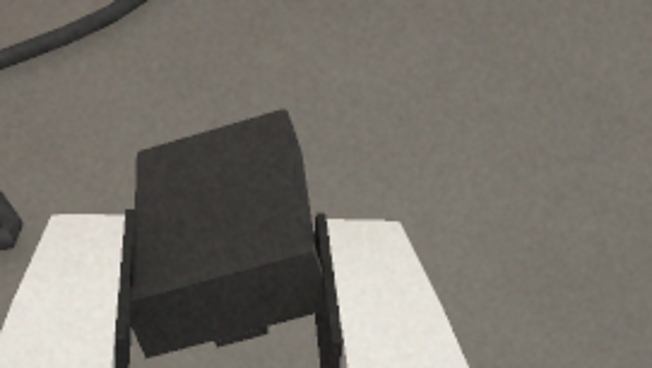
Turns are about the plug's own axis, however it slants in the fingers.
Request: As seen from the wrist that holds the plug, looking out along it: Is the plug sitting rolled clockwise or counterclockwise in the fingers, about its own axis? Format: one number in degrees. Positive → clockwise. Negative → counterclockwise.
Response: -20

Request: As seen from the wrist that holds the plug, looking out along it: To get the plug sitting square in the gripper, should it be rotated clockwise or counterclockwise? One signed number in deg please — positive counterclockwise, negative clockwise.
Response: -20

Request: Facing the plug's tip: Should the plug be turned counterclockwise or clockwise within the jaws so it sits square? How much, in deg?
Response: counterclockwise, 20°

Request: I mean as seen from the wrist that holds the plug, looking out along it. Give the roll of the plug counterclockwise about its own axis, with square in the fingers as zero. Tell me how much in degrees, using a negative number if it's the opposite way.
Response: 20
